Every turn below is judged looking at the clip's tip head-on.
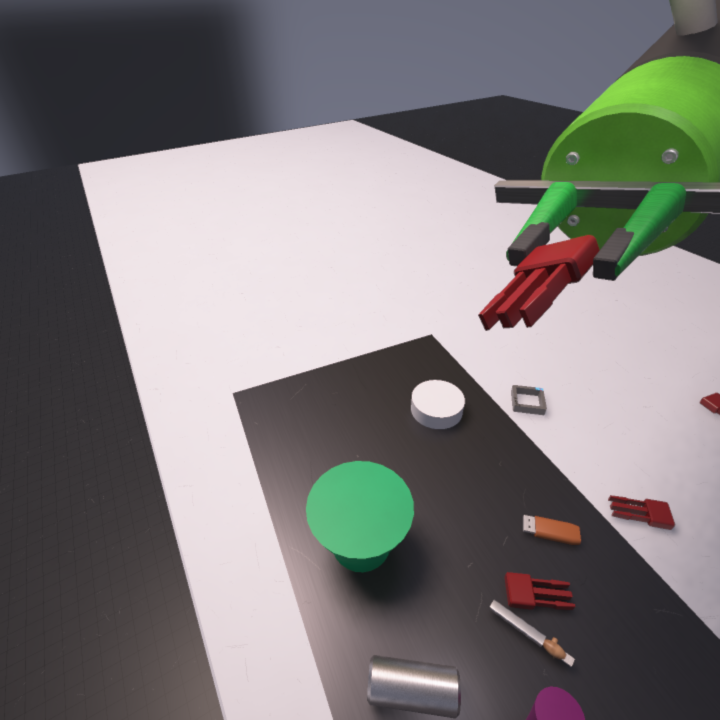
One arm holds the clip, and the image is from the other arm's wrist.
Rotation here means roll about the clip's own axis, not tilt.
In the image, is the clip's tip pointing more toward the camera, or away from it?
Toward
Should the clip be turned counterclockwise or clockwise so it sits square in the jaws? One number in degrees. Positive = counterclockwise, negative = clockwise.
-19.7
